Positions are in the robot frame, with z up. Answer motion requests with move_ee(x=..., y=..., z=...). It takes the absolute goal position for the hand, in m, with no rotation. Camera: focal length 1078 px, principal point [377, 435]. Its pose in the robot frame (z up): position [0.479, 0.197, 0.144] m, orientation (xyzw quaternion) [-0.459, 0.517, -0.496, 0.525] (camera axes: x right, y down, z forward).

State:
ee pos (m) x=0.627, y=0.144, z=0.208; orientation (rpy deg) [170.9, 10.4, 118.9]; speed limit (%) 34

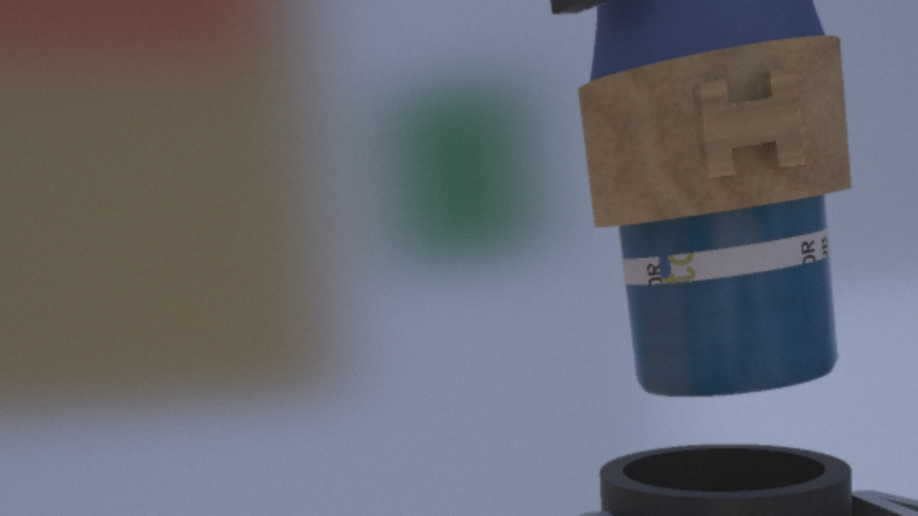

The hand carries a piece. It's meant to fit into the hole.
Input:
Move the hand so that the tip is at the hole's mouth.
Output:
move_ee(x=0.628, y=0.147, z=0.195)
